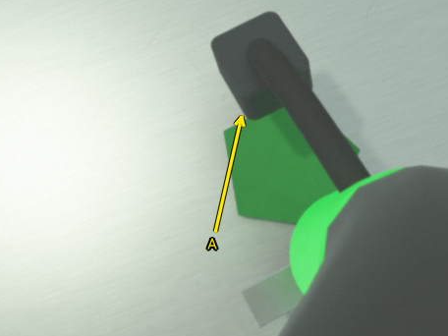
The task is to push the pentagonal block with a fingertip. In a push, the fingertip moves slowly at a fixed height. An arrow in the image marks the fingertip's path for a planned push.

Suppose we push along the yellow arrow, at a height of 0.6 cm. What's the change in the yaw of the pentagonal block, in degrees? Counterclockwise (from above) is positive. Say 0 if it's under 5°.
-49

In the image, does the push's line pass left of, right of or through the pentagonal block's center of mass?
Left of it

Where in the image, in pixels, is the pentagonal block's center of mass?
(287, 163)
